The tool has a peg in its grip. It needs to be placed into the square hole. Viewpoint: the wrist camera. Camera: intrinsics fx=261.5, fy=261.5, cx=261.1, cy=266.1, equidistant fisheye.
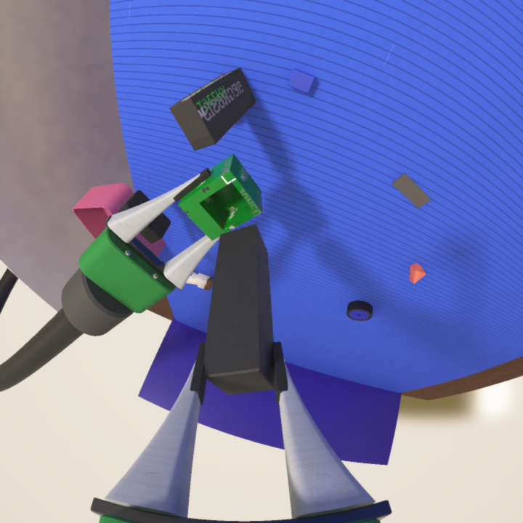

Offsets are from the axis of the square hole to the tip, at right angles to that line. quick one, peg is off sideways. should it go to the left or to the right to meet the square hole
to the left

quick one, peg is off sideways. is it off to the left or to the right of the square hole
to the right

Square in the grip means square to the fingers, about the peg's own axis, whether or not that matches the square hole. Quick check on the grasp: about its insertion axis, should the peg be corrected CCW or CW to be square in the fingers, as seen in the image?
CW

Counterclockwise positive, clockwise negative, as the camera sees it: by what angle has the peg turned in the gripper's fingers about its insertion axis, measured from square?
20°

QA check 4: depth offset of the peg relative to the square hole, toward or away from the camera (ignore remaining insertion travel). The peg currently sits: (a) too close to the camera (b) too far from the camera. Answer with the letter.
b

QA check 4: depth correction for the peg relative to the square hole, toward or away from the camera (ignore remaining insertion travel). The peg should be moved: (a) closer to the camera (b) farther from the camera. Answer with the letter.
a

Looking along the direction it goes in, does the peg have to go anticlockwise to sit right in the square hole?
Yes

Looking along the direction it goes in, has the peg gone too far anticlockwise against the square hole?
No
